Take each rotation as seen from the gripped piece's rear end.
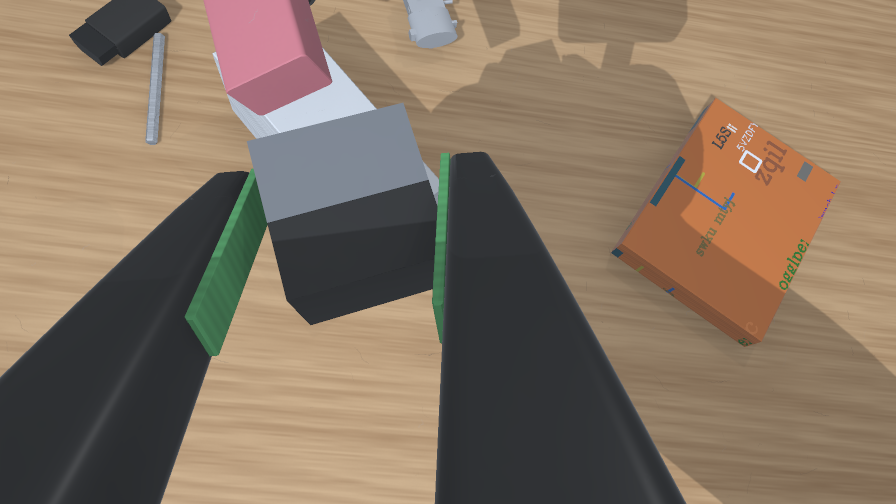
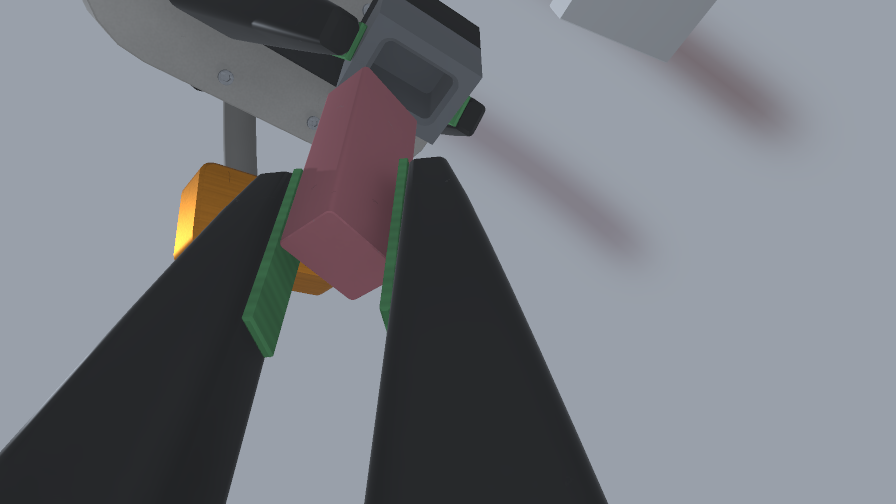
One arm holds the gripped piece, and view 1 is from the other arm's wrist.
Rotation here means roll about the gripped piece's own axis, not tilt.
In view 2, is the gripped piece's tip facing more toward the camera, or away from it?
Away

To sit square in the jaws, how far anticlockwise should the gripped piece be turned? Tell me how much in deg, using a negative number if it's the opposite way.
-30

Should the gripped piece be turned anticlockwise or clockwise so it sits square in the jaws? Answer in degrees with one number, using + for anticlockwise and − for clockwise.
-30
